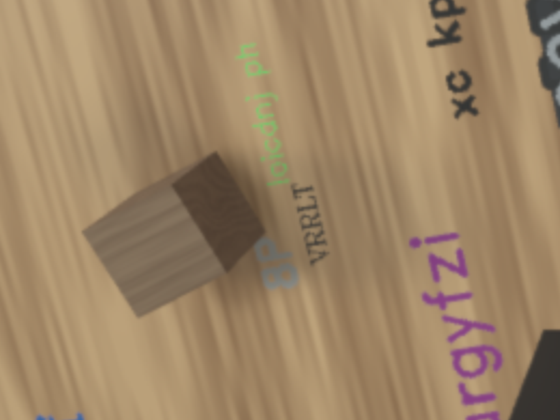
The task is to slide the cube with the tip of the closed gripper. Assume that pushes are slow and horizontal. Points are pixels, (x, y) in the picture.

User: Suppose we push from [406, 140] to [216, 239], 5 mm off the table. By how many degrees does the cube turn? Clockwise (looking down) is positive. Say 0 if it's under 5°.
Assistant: 36
